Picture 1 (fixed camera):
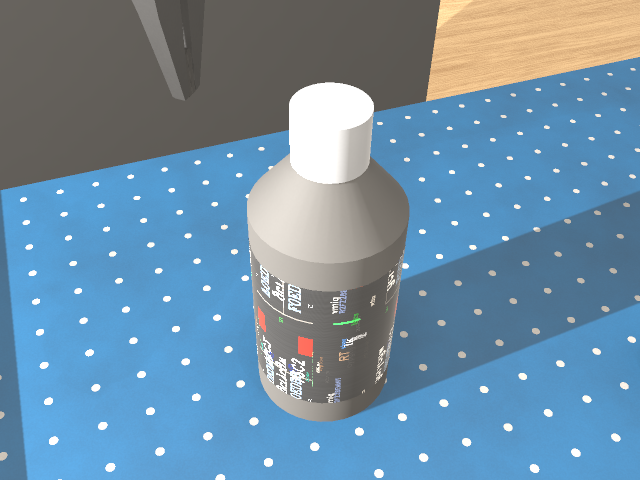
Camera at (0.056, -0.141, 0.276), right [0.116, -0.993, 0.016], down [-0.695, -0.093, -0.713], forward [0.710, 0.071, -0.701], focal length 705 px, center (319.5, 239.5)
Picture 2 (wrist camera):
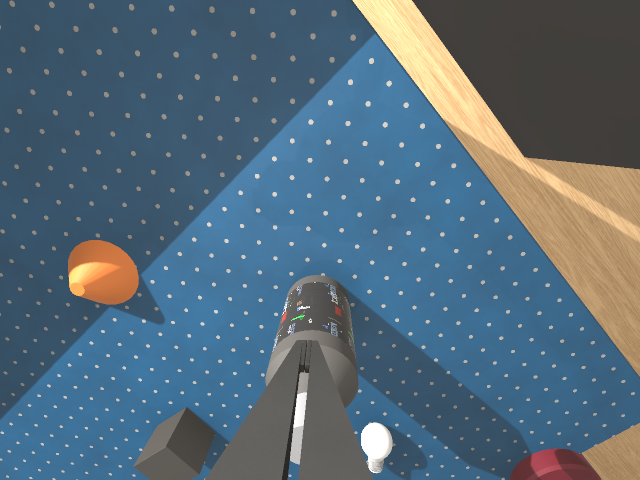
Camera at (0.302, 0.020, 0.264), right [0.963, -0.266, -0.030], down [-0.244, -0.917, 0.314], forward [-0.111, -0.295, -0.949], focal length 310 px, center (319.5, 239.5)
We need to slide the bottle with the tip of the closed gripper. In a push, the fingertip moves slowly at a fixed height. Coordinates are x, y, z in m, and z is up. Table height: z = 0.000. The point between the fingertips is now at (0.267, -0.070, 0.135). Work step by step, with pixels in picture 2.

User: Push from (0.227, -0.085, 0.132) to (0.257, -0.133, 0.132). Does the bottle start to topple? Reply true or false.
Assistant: Center of mass: (314, 342)
Path: (243, 378) to (321, 434)
The push is 0.132 m up, and the edge of the base is 0.030 m past the center of mass.
Tipping takes table friction over about 0.2, and most tables have more.
Answer: true
